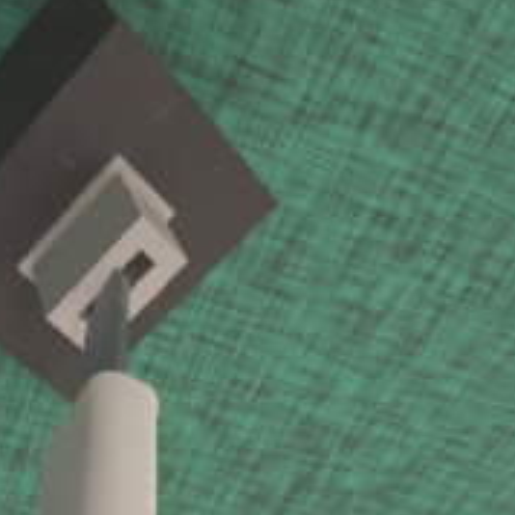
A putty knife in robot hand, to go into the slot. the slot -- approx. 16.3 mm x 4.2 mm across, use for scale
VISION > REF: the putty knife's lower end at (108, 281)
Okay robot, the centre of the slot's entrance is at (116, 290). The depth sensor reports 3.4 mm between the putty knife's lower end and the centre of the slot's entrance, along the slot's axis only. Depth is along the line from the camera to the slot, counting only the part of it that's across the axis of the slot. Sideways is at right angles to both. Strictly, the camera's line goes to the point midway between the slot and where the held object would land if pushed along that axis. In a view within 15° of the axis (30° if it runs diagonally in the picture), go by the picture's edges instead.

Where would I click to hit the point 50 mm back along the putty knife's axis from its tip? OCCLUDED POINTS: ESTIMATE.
(95, 484)
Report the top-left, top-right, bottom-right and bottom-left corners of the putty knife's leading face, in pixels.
(115, 265), (119, 267), (101, 297), (97, 295)
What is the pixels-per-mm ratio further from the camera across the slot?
5.1
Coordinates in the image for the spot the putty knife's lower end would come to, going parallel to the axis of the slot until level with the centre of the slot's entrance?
(104, 273)
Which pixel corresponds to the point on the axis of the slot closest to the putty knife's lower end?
(119, 298)
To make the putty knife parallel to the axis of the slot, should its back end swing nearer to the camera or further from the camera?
nearer
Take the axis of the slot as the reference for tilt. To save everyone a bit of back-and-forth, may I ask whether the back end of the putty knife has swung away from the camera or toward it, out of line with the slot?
Away
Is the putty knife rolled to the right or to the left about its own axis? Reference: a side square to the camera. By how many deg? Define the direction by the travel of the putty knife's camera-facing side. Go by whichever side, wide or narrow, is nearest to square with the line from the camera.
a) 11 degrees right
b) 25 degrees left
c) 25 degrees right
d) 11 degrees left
c
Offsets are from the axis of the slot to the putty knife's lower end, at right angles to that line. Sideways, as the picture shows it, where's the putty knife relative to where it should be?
Too far left
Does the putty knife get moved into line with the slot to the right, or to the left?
right
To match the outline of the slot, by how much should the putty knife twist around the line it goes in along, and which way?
Clockwise, 18°.
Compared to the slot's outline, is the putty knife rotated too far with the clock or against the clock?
against
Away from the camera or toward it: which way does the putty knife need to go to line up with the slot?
away
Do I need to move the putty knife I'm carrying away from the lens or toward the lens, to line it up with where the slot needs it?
I need to move it away from the lens.
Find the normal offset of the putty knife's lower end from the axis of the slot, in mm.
3.9 mm
